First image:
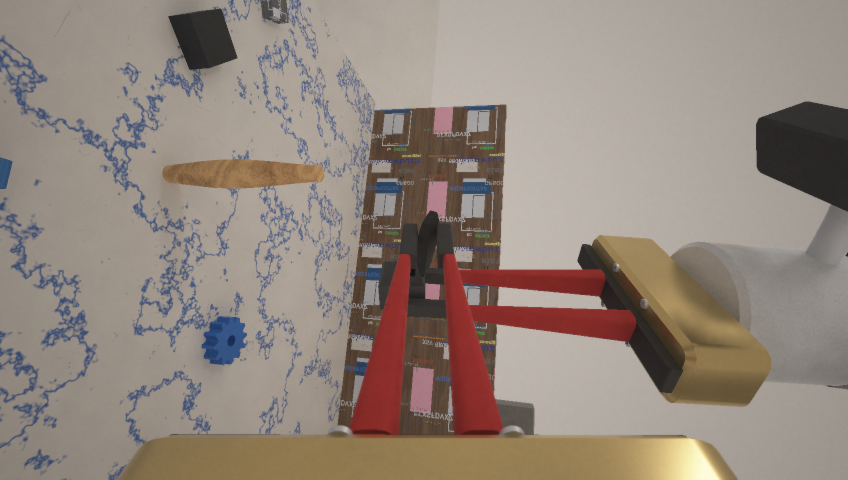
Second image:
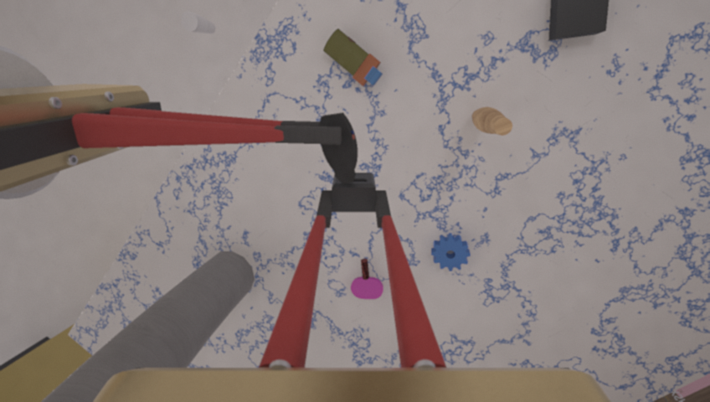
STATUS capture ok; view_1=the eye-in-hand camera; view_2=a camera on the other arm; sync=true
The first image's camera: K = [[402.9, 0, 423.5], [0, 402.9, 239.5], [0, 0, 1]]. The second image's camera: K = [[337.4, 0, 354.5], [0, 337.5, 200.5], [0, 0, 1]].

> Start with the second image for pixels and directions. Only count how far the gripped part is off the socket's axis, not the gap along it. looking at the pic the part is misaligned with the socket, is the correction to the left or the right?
to the right
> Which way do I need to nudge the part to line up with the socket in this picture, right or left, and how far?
Right, 4.3 mm
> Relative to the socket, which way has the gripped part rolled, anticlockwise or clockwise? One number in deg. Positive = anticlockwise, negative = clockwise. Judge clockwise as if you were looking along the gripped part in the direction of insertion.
-19.8
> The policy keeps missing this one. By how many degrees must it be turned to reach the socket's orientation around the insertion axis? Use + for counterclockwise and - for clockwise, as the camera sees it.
19.8°
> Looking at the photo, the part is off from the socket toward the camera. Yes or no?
Yes
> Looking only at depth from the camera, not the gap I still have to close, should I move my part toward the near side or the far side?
Toward the far side.
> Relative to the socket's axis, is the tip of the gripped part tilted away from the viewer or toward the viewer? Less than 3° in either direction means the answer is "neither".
Away
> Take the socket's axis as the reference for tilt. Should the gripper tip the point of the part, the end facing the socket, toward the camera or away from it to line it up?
Toward the camera
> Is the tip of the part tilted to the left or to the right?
The tip is tilted to the right.
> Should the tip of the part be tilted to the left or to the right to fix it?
The tip should be tilted to the left.
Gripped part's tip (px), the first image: (424,272)
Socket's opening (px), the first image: (411,269)
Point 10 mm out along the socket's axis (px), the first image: (410,253)
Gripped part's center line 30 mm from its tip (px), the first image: (428,227)
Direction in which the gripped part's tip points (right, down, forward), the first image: [-0.07, 0.76, 0.64]
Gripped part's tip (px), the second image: (348,182)
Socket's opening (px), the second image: (356,180)
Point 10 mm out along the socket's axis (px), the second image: (356,162)
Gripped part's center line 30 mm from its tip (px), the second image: (334,127)
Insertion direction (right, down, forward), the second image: [0.00, 0.93, 0.37]
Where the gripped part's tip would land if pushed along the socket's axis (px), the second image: (348,184)
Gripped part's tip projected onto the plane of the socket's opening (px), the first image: (424,274)
